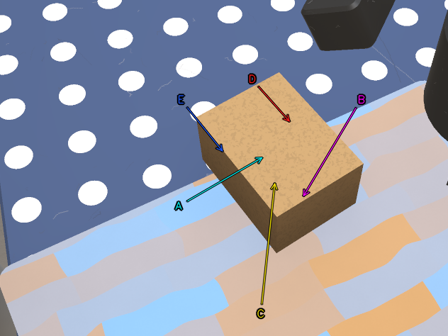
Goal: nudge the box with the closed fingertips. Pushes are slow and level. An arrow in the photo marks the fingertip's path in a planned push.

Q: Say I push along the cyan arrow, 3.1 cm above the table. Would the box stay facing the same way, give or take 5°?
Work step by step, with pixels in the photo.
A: The push goes from (187, 201) to (261, 157).
In the photo, it goes mostly right.
The center of mass is at (277, 161). Projected to the push's height, it's at (278, 148).
The push's line passes through the center of mass.
Pushing right, through the center of mass, slides it with almost no turn.
Answer: Yes
